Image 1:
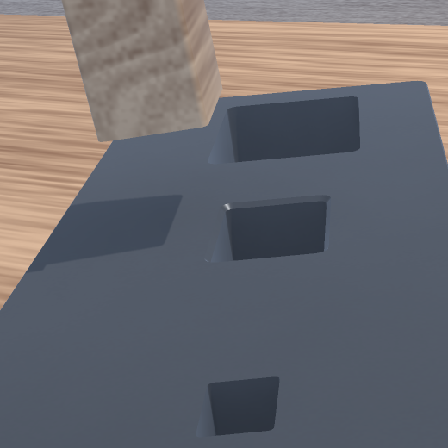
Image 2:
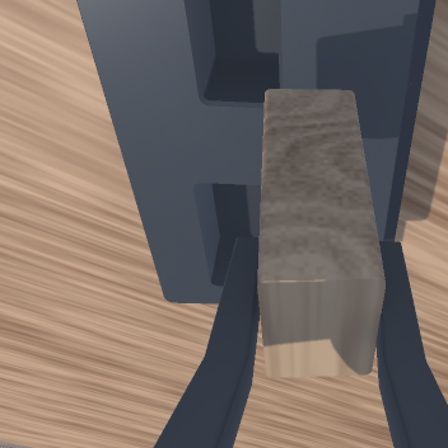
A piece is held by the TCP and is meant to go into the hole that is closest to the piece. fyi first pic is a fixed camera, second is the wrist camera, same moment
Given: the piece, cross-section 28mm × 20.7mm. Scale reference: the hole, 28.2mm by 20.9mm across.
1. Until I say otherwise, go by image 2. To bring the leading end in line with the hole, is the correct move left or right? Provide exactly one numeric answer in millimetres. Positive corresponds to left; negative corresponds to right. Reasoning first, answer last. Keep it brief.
Leading end at (309, 142), hole at (237, 53)
Gap along the axis ≈ 21.4 mm
Pushed straight in, it lands at (311, 97)
Its miss has a component of 80.3 px right
Scale that way ≈ 3.87 px/mm
Offset = 80.3 / 3.87 = 20.7 mm
Answer: +20.7
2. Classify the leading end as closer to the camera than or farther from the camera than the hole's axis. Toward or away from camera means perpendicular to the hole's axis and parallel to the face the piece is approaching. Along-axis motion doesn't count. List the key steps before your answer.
Image 2: leading end at (309, 142), hole at (237, 53)
Image 1: leading end at (163, 113), hole at (271, 226)
Let g be the gap along the axis, d the offset away from image 2's camera, and s the offset to the right in image 2
s ≈ 20.8 mm
In image 2 it looks 13.9 mm out along the axis: 0.45 g + 0.88 d - 0.13 s = 13.9
In image 1 it looks 24.8 mm out along the axis: 0.93 g + 0.35 d + 0.1 s = 24.8
Solving: g = 21.5 mm, d = 7.9 mm
Answer: Farther
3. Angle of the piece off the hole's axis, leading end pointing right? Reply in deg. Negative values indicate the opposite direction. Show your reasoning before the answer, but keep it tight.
Leading end at (309, 142)
50 mm back along its center line: (318, 293)
If it were straight, that would be at (302, 294)
The difference has a component of 15.8 px right
At about 5.27 px/mm, that's 15.8 / 5.27 = 3.0 mm
Its tail end leans asin(3.0 / 50) = 3° that way, so its leading end points left
Answer: -3
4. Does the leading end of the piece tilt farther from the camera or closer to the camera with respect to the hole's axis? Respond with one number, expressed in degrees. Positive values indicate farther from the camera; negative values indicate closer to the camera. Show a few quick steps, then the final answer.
Leading end at (309, 142)
50 mm back along its center line: (318, 293)
If it were straight, that would be at (302, 294)
The difference has a component of 2.6 px closer to the camera
At about 3.53 px/mm, that's 2.6 / 3.53 = 0.7 mm
Its tail end leans asin(0.7 / 50) = 1° that way, so its leading end points farther from the camera
Answer: +1
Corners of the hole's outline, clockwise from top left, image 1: (225, 205), (326, 196), (323, 250), (208, 260)
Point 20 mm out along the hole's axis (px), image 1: (257, 128)
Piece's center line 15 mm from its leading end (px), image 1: (146, 38)
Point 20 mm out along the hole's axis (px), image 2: (227, 93)
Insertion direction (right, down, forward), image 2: [-0.01, -0.76, 0.64]
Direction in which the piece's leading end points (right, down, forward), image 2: [-0.07, -0.76, 0.64]
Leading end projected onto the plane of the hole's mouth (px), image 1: (180, 213)
